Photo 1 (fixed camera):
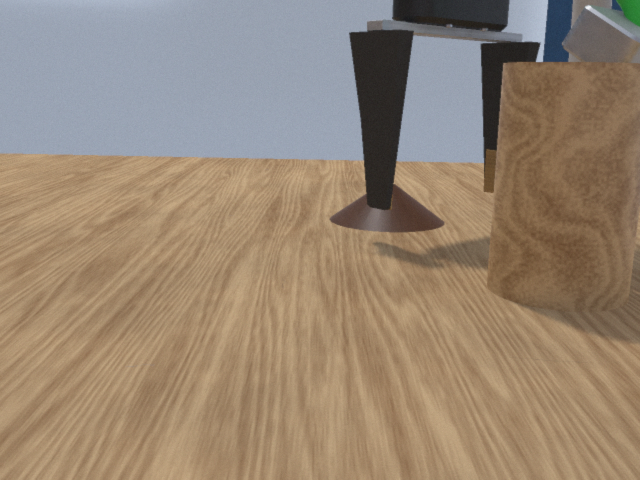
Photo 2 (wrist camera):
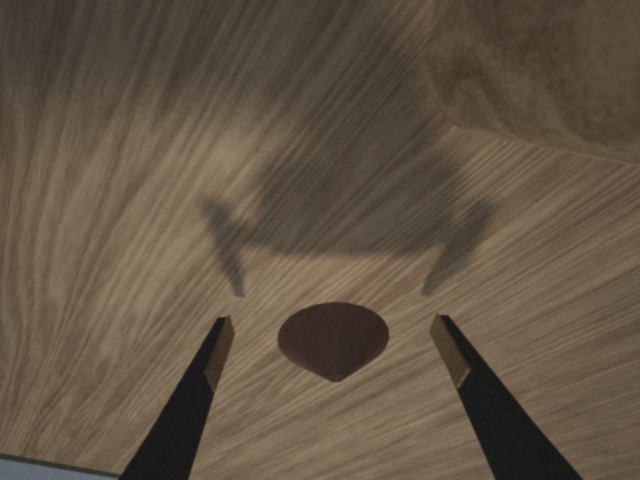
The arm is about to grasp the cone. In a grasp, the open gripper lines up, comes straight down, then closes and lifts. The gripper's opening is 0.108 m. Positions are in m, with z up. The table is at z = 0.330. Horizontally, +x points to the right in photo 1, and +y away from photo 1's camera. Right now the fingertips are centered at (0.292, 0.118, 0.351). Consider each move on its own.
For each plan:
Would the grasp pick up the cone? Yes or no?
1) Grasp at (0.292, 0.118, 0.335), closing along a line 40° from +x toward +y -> No
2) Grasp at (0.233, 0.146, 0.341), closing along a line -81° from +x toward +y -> No
